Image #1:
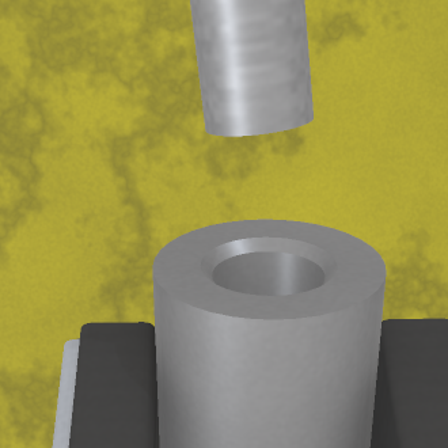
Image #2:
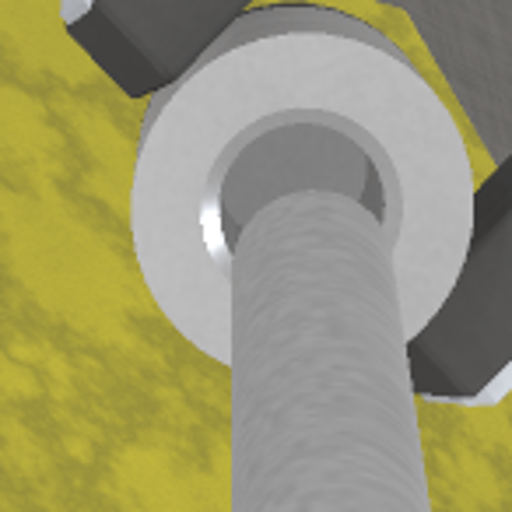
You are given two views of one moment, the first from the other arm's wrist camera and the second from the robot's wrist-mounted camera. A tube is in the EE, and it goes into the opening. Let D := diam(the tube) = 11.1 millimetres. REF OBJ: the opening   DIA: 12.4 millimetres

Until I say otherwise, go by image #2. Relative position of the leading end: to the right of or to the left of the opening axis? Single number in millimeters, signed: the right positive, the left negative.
0.1
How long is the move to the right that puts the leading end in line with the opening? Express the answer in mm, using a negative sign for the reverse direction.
-0.1
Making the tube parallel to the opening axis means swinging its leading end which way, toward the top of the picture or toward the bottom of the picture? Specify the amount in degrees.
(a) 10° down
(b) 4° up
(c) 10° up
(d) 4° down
a
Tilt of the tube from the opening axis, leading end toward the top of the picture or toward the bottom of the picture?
Up
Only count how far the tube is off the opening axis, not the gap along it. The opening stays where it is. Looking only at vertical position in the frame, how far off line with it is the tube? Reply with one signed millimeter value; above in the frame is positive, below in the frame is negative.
-1.6 mm
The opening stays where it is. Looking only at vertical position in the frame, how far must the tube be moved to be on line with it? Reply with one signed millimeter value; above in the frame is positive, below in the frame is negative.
+1.6 mm
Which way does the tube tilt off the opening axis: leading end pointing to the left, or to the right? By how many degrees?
1° right
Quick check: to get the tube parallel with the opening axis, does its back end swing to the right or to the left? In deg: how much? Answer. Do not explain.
1° right
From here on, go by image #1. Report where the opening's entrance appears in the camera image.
(268, 264)
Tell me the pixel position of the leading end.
(259, 123)
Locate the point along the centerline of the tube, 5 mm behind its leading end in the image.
(254, 73)
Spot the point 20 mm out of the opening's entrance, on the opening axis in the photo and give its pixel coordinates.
(273, 80)
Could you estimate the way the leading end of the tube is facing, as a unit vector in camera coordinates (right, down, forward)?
[0.13, 0.90, 0.41]
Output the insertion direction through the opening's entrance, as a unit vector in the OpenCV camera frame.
[0.01, 0.85, 0.53]
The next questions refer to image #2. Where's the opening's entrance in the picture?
(302, 211)
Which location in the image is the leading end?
(312, 268)
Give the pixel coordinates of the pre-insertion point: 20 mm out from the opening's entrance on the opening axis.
(313, 256)
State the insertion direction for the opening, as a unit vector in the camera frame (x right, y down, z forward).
[0.03, -0.37, 0.93]
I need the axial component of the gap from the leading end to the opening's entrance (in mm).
15.4
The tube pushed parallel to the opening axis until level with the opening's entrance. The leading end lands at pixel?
(303, 233)
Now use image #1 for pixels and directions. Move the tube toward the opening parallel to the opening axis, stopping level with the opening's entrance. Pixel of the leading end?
(256, 260)
